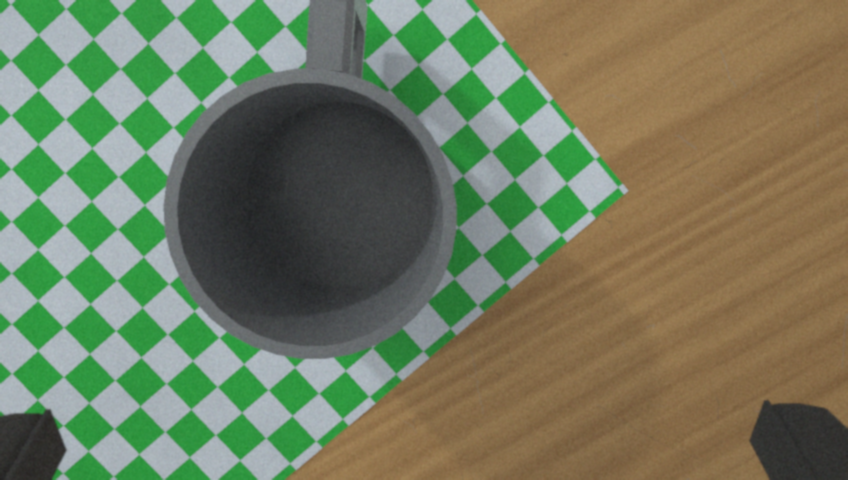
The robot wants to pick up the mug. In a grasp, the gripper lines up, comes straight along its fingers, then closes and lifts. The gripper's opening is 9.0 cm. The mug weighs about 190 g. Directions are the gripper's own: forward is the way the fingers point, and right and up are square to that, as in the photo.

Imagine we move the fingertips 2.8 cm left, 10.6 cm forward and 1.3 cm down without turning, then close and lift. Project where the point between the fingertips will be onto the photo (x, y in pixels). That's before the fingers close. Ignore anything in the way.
[303, 155]

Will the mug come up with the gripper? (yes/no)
yes
